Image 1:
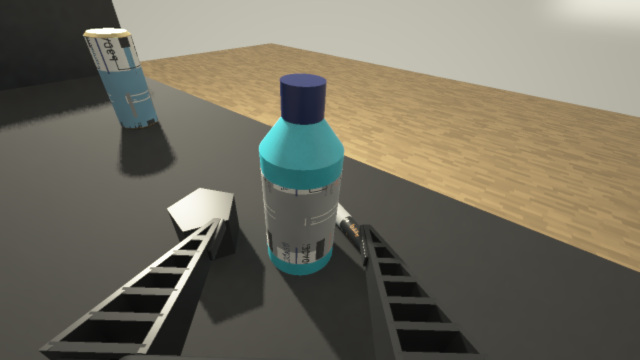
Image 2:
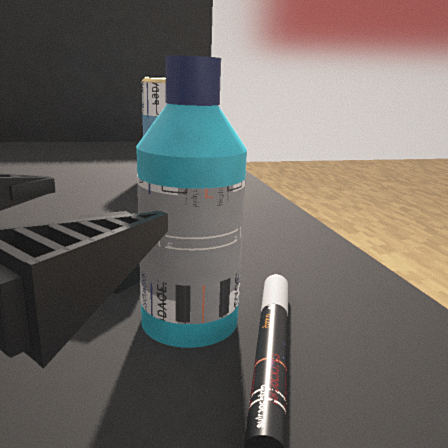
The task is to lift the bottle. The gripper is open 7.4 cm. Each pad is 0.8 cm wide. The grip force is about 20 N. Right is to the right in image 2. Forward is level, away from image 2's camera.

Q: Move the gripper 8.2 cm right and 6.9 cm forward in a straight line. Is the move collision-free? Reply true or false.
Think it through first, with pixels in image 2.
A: Path of the gripper's tip: (100, 200) to (267, 173)
Height above the table: 8.8 cm to 8.8 cm
After 5.3 cm, a finger hits the bottle at (147, 167).
Answer: false
